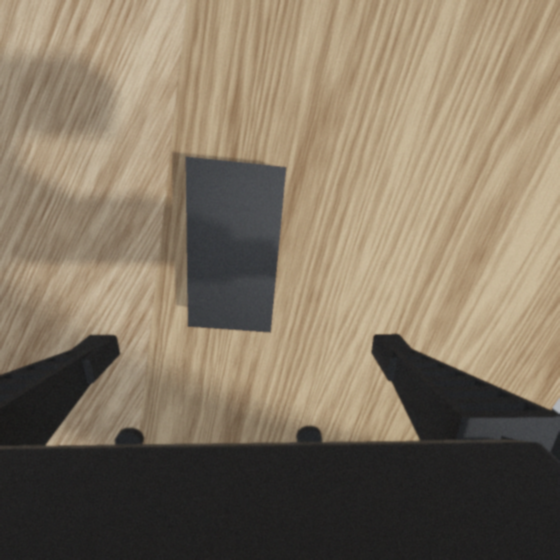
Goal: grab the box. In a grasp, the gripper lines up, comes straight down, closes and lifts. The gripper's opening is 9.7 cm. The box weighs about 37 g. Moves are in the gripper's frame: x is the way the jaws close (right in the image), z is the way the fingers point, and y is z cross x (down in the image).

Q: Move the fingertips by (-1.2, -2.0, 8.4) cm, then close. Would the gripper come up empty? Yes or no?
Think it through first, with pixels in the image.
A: Open fingertips: (165, 248) and (313, 249)
Their height above the table: 0.9 cm
Way in: clear.
The fingers overlap it by 1.8 cm from their tips.
Width at the pads: 5.3 cm
Once gripped, the pads press on it about 5° from head-on.
Weight: about 37 g
Center of mass: (235, 249), 0.1 cm horizontally from the middle of where it's gripped
The pads can hold that.
Answer: No

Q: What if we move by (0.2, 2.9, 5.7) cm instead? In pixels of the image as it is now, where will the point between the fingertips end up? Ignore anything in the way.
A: (259, 335)

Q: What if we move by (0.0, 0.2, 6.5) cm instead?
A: (257, 290)

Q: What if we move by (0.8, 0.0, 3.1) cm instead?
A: (269, 310)

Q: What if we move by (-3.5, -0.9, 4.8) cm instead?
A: (189, 282)

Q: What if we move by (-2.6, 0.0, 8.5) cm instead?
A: (219, 277)

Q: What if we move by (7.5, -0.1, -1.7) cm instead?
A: (466, 367)

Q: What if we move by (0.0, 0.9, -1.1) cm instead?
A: (244, 383)

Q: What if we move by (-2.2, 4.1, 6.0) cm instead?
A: (222, 350)
